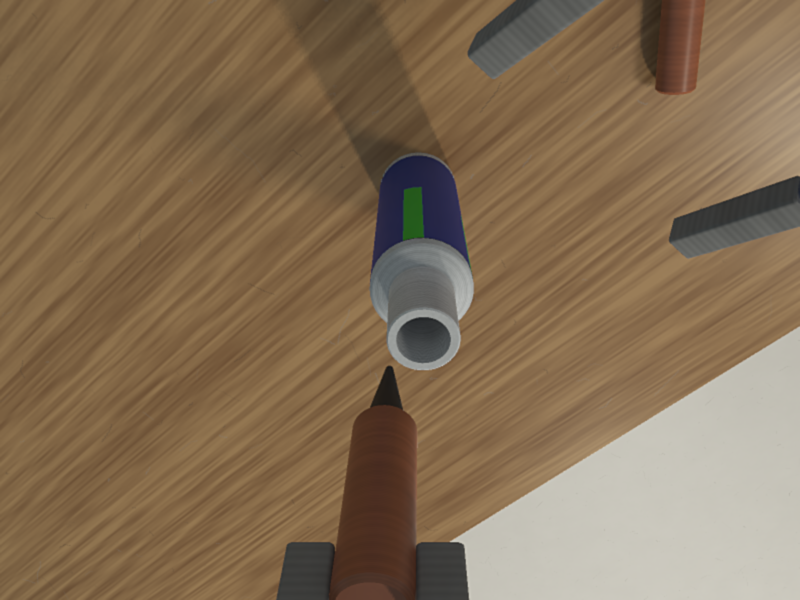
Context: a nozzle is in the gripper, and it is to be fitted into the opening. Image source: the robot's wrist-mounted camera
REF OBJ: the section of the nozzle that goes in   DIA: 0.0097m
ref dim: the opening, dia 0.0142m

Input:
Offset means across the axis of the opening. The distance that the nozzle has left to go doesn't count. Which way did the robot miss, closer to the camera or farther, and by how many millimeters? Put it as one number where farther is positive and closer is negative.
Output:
+1 mm

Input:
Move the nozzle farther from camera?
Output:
No

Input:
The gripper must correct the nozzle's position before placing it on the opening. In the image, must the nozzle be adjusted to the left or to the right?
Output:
To the right
